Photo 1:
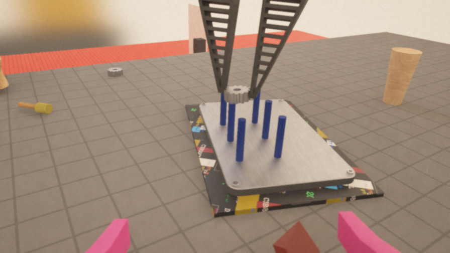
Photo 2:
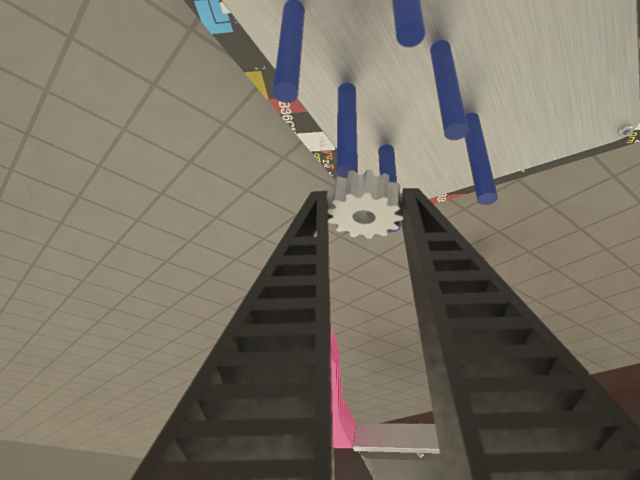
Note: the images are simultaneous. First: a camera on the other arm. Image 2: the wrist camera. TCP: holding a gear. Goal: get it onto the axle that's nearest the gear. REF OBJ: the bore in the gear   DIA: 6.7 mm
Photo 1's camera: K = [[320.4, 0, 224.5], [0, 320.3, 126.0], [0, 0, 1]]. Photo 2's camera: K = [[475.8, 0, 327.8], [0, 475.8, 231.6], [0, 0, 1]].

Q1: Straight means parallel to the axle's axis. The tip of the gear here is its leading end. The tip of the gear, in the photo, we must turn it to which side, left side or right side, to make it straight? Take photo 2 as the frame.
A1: left
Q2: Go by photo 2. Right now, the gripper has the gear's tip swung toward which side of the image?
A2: Right
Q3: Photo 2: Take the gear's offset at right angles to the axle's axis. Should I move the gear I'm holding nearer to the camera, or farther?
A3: I should move it nearer.
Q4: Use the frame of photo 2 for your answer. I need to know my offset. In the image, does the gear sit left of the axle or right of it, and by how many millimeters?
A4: Right of it, 5.2 mm
